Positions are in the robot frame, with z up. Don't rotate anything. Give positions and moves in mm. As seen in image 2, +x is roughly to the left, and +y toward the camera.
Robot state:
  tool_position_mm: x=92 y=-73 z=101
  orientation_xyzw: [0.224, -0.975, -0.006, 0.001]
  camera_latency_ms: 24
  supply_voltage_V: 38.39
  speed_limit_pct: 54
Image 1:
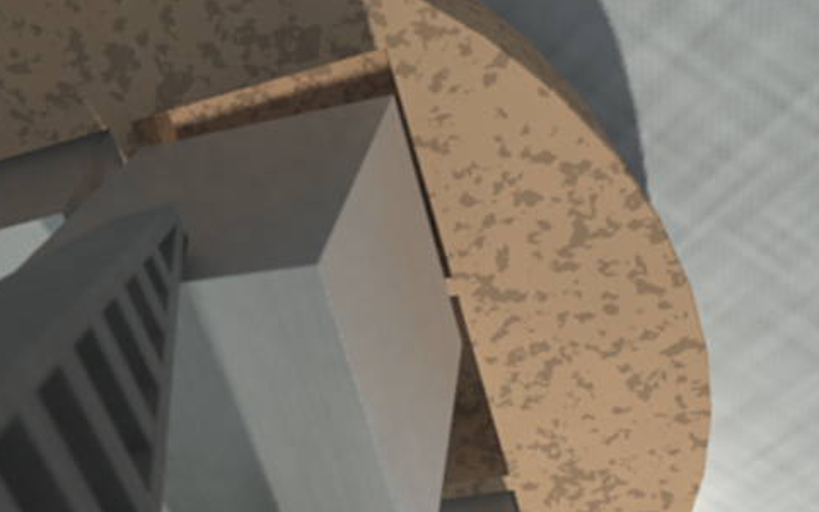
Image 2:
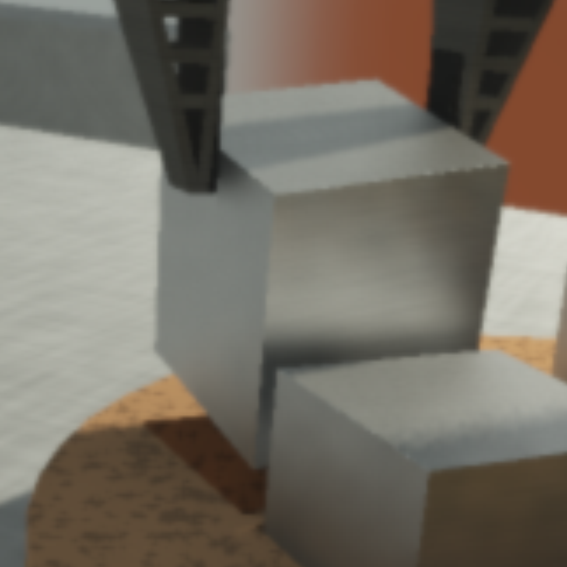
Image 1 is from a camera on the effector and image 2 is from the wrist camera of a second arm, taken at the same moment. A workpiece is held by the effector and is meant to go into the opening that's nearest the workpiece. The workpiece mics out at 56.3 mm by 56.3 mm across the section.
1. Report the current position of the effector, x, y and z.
x=92 y=-73 z=101

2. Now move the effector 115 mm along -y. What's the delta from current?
x=0 y=-115 z=0
